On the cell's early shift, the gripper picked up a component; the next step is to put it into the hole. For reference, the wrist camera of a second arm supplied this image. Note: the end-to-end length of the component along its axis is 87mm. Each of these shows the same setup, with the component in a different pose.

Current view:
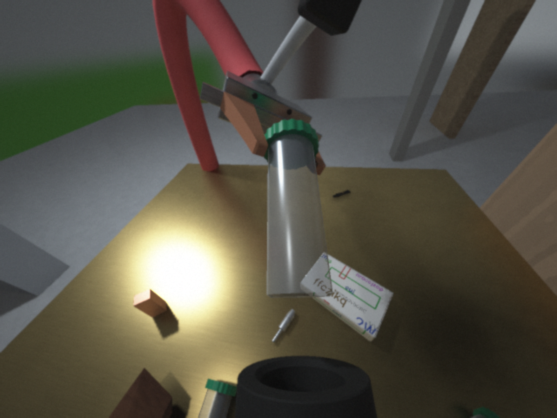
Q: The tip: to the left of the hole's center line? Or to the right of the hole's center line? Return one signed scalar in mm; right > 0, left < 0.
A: +0.9
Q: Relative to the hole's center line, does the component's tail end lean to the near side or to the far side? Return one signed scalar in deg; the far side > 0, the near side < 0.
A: 0
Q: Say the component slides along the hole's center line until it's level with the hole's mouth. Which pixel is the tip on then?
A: x=304, y=371

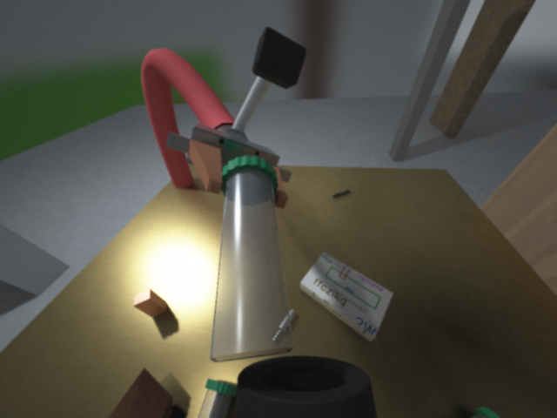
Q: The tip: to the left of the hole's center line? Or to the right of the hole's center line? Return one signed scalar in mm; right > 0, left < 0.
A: -16.5
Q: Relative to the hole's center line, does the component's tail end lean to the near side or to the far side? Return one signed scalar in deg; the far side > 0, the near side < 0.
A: +12
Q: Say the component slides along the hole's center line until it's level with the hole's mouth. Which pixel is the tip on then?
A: x=252, y=382
